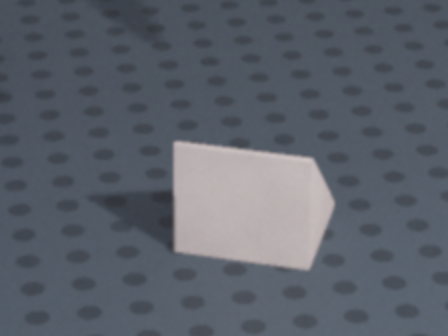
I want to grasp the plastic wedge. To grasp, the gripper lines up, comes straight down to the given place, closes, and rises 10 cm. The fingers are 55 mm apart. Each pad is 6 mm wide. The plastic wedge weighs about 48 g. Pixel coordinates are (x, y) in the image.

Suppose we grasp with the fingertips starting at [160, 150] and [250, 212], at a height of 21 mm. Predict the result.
A finger hits the plastic wedge on the way in.
